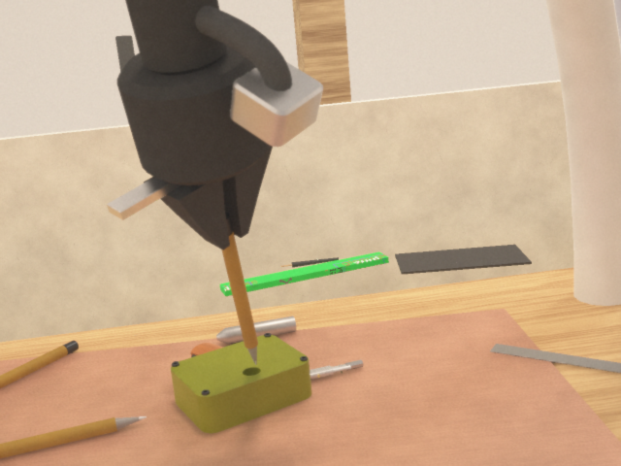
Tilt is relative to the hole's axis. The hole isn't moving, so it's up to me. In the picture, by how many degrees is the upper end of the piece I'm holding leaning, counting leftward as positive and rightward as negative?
5°
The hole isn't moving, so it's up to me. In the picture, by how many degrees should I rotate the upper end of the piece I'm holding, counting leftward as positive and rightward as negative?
-5°
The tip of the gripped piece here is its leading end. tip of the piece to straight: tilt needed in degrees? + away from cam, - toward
-20°
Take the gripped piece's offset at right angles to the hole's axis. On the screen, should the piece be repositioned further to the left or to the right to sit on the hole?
It should be repositioned further to the left.
